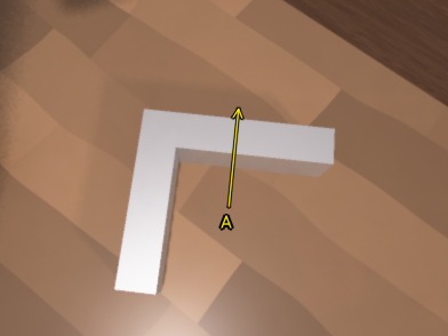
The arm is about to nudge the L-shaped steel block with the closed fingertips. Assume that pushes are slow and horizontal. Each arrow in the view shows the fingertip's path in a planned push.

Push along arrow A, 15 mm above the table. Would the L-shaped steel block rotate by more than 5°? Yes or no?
Yes
